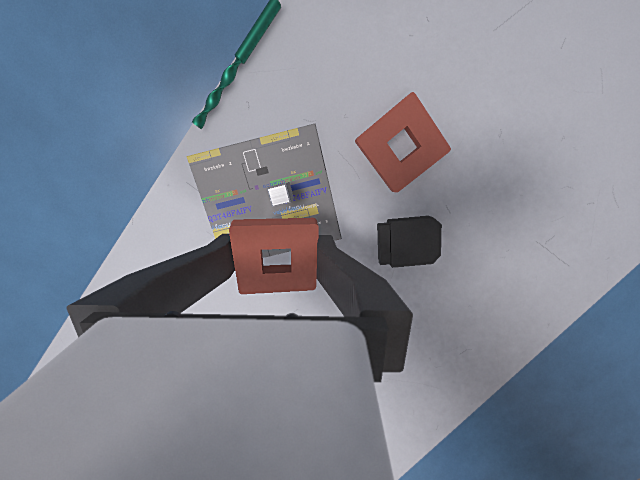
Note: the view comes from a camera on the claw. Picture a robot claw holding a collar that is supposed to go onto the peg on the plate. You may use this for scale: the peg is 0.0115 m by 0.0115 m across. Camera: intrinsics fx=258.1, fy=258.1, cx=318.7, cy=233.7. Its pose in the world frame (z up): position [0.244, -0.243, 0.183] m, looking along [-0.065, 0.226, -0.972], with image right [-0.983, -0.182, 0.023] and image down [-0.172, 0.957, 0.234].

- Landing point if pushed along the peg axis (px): (279, 247)
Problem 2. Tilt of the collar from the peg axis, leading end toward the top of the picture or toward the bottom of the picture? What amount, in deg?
17° up
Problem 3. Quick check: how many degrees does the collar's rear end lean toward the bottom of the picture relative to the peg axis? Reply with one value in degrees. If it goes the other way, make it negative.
+17
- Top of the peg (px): (278, 195)
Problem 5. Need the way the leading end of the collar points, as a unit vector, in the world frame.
[0.15, -0.26, -0.95]
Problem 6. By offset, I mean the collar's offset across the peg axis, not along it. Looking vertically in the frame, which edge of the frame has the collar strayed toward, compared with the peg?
The bottom edge
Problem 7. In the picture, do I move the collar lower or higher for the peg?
Move it higher in the picture.
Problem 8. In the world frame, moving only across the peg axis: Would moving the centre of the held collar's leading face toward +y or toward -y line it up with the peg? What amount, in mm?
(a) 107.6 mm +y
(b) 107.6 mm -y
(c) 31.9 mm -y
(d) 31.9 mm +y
c
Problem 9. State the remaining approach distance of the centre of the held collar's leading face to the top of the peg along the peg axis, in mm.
Unclear when looking along the axis: about 7 to 23 mm. A side view would settle it.
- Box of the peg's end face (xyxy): [268, 185, 289, 205]
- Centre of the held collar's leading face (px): (276, 253)
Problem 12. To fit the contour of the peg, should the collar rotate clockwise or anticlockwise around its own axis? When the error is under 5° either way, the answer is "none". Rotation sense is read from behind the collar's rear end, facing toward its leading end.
Anticlockwise
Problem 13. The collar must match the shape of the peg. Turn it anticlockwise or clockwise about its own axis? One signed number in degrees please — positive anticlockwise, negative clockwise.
+15
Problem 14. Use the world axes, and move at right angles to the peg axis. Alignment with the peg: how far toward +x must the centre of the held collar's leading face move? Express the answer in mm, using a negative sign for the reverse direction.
+5.0
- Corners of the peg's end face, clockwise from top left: (268, 189), (284, 185), (289, 201), (272, 205)
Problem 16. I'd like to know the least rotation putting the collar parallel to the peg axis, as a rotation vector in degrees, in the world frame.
[15, 9, 0]
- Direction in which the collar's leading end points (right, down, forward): [-0.12, -0.50, 0.86]
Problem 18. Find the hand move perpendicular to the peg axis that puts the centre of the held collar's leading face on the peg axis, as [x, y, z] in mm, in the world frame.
[5.0, -31.9, 0.0]
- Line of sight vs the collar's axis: 34°
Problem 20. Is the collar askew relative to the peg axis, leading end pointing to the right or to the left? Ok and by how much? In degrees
6° left
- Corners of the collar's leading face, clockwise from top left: (230, 219), (317, 217), (314, 281), (240, 285)
